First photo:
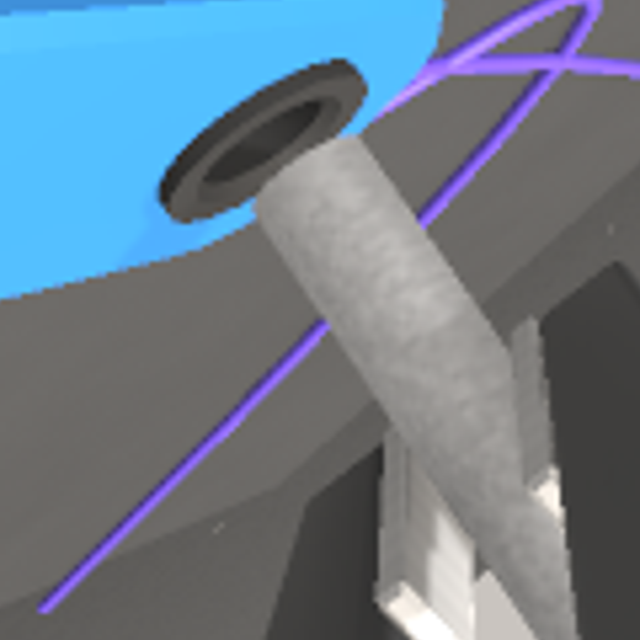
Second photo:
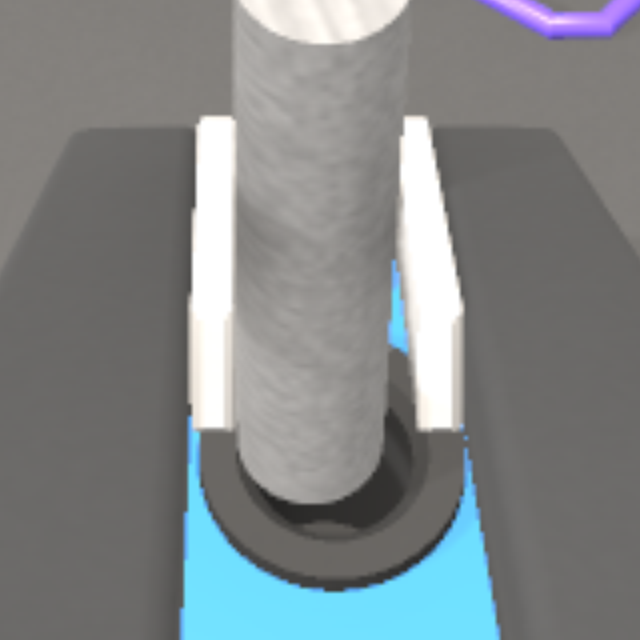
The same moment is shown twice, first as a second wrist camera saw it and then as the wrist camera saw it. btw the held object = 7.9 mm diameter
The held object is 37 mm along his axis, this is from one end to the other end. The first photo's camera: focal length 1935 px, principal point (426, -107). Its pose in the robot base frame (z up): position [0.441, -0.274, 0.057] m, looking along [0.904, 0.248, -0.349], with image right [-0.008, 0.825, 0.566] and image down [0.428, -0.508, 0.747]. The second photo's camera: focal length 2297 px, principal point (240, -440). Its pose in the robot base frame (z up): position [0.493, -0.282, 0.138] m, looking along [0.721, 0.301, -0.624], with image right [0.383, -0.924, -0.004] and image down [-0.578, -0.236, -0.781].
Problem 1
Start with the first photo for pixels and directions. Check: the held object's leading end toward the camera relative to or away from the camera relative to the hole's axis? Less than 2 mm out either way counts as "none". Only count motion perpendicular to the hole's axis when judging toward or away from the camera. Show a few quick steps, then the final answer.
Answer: The first photo: tip at (305, 174), hole at (269, 150)
The second photo: tip at (310, 435), hole at (332, 448)
Let g be the gap along the axis, d the offset away from the first photo's camera, and s the offset to the right in the first photo
s ≈ 1.0 mm
In the first photo it looks 2.5 mm out along the axis: 0.96 g + 0.29 d = 2.5
In the second photo it looks 0.6 mm out along the axis: 0.5 g + 0.85 d + 0.17 s = 0.6
Solving: g = 3.0 mm, d = -1.2 mm
=> none
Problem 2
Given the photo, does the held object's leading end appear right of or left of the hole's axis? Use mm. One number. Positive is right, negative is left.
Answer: 1.0
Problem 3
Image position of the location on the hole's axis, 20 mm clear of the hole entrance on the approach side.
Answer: (452, 419)
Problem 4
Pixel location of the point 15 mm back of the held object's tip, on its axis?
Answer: (444, 378)
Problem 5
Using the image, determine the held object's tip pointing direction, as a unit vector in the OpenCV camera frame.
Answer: [-0.57, -0.75, 0.35]
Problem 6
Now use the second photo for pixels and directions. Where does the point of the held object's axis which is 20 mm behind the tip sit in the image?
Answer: (316, 212)
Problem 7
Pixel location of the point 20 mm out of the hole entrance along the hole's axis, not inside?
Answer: (341, 232)
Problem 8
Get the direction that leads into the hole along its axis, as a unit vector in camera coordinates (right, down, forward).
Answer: [0.00, 0.78, 0.62]
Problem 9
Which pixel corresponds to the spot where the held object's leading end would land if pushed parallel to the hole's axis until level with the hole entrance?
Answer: (309, 464)
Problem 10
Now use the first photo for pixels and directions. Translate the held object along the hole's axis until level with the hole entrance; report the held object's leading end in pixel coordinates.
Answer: (279, 136)
